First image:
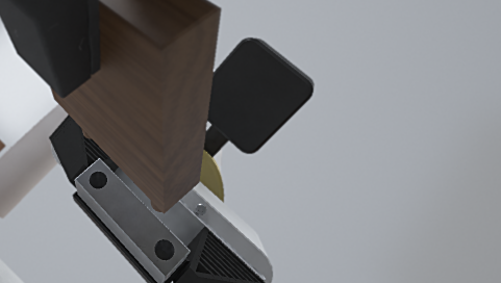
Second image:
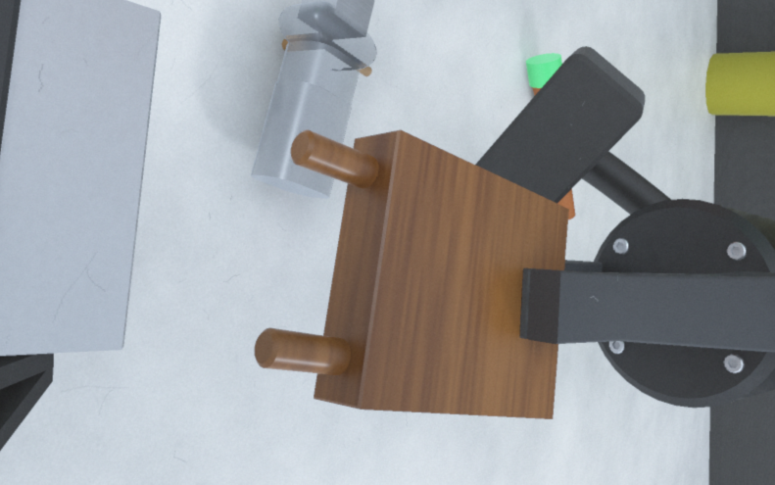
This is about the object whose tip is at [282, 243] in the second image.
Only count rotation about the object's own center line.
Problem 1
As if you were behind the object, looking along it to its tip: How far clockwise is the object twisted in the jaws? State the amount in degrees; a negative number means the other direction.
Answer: 3
